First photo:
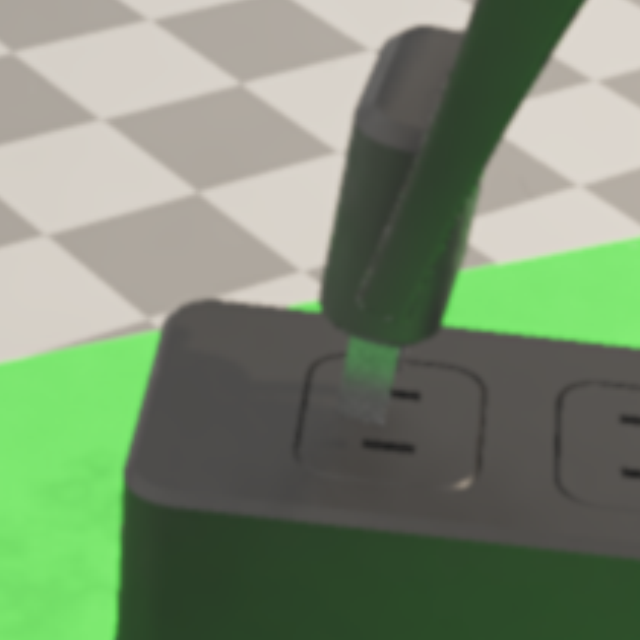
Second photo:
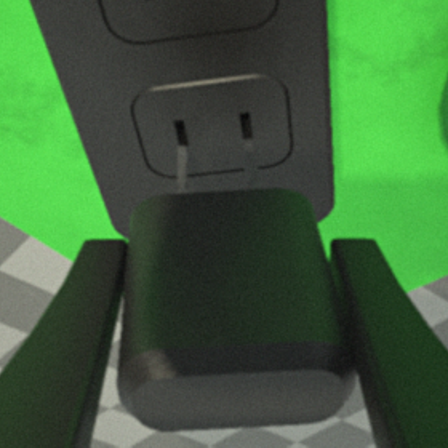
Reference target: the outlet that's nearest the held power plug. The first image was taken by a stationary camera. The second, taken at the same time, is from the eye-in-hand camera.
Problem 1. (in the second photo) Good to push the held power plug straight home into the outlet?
No. Swing the held power plug's back end 2 deg left and 5 deg away from the camera, pivoting on its tip. Twist it 7 deg counterclockwise, as seen from its back end. Move the held power plug 3.4 mm towards the camera. Then push it straight in.

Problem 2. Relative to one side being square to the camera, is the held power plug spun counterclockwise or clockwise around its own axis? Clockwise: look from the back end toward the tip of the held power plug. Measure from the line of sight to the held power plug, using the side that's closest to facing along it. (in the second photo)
Clockwise
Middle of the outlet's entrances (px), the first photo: [392, 419]
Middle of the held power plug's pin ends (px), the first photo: [369, 391]
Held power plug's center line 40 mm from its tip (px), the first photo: [423, 130]
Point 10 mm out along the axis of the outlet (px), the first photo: [398, 355]
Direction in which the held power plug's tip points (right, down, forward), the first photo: [-0.18, 0.82, 0.55]
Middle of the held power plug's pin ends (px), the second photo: [215, 156]
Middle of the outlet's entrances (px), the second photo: [213, 129]
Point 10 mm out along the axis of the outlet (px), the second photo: [214, 166]
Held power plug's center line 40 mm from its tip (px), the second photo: [233, 344]
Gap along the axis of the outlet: 3.9 mm
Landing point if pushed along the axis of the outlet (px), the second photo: [215, 142]
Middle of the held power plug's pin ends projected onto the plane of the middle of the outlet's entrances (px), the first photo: [366, 415]
